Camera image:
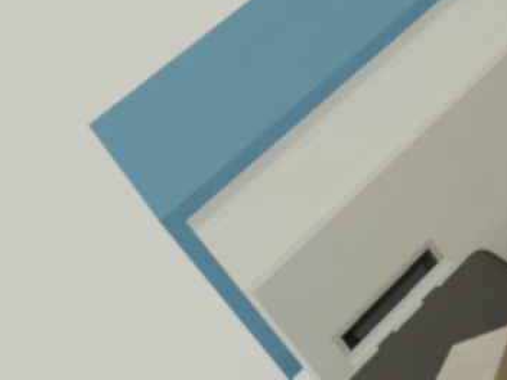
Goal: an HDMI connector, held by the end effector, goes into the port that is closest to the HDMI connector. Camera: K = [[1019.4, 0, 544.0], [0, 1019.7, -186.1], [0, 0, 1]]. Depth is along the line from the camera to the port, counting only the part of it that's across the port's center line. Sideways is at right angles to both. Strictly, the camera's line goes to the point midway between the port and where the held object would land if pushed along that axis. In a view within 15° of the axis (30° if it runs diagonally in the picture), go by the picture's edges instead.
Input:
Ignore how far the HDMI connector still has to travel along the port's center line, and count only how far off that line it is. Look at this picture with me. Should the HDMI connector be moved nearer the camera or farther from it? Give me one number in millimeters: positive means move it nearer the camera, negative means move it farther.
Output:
-8.3 mm

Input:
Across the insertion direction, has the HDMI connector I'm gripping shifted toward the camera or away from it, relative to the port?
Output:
It has shifted toward the camera.

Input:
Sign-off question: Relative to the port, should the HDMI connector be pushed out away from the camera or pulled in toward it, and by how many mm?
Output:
Out away from the camera, 8.3 mm

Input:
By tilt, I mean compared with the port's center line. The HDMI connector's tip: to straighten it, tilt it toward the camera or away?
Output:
Toward, by 11°.
